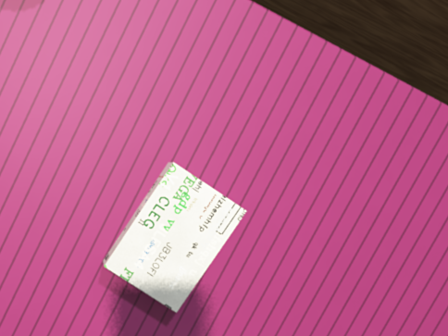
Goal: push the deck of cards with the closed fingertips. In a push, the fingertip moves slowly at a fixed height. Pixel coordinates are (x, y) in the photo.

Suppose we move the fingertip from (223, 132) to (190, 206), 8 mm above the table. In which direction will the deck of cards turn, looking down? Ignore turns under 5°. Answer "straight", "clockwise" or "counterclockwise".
straight
